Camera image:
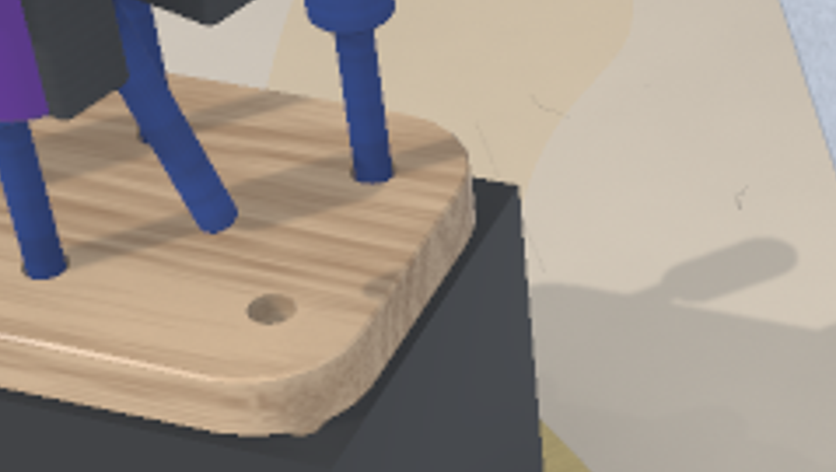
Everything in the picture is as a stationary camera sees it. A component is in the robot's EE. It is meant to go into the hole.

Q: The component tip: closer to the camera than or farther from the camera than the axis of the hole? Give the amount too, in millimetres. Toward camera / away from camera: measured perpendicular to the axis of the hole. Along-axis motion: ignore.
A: 2.9 mm closer
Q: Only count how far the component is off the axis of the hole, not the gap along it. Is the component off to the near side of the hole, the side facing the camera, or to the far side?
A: near
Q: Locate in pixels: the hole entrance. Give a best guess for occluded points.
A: (271, 309)
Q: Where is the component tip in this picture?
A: (221, 223)
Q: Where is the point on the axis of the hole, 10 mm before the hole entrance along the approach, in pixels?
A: (257, 233)
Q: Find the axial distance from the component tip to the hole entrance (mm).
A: 13.8
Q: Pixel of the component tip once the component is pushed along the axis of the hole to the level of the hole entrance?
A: (242, 329)
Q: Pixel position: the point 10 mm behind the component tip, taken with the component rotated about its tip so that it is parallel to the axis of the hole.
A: (204, 140)
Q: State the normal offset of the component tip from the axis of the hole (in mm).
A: 4.6
